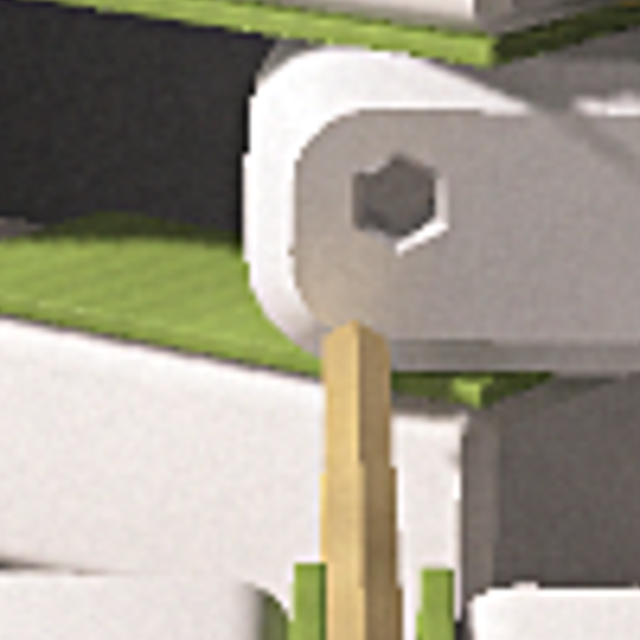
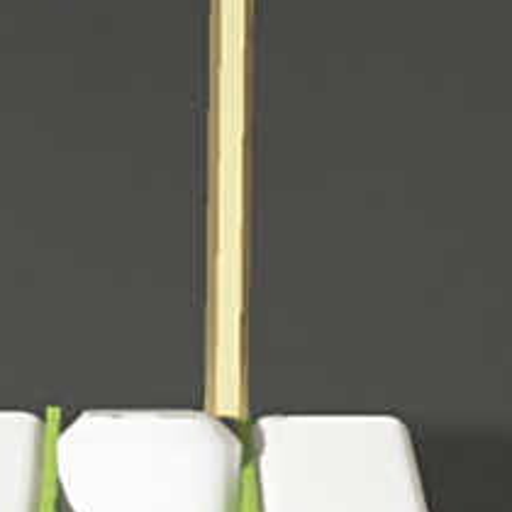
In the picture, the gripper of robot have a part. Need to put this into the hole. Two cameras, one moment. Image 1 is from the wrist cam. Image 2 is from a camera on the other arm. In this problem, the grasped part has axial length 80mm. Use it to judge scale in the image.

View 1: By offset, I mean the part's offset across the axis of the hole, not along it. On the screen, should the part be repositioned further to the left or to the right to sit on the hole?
It should be repositioned further to the right.
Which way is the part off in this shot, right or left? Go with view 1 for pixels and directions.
It's off to the left.
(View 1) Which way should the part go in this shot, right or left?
It should go right.
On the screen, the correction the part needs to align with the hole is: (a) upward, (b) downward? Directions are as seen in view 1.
(a) upward
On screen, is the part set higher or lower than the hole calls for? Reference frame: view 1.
lower
